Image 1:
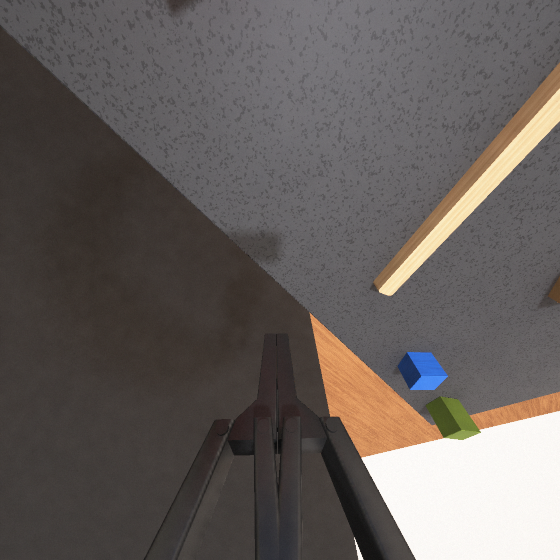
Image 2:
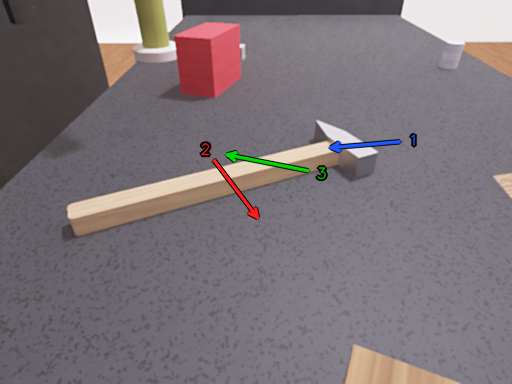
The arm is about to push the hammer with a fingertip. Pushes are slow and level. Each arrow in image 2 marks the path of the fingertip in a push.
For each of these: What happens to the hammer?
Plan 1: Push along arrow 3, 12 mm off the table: It slides, and turns clockwise by about 30° (seen from above).
